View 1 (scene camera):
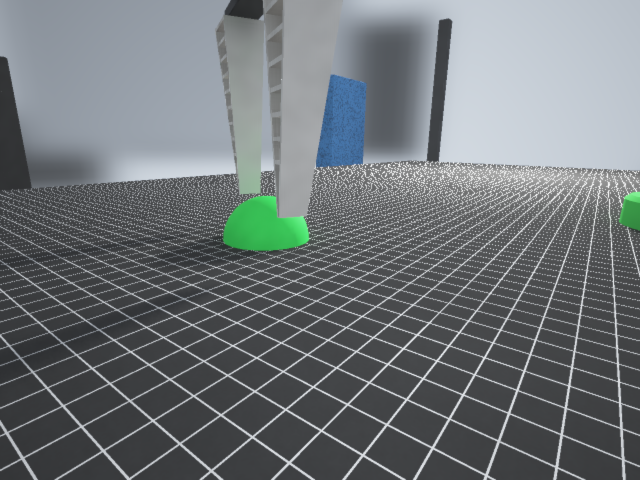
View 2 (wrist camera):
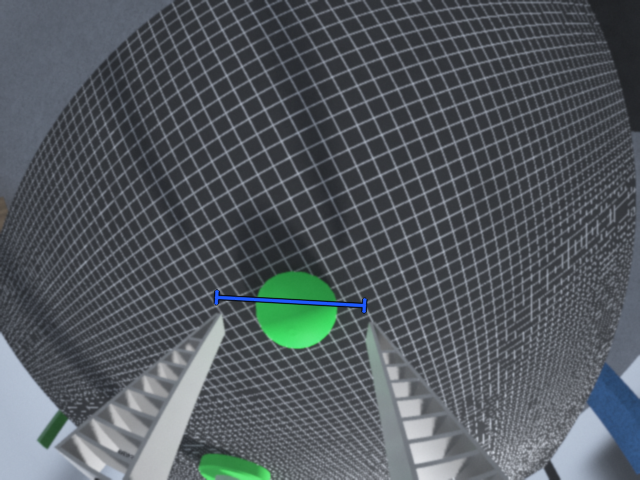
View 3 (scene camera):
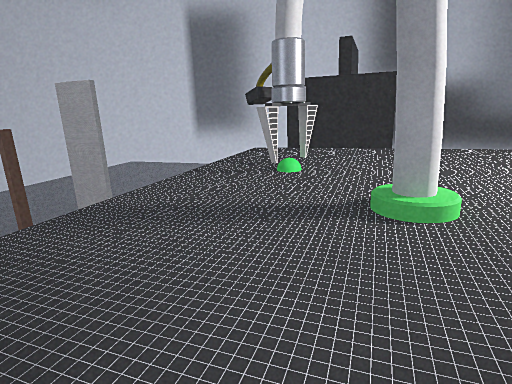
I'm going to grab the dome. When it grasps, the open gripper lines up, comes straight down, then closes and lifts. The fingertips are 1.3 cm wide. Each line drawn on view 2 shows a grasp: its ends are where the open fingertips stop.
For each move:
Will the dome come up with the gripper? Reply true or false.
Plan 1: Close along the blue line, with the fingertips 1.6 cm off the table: false
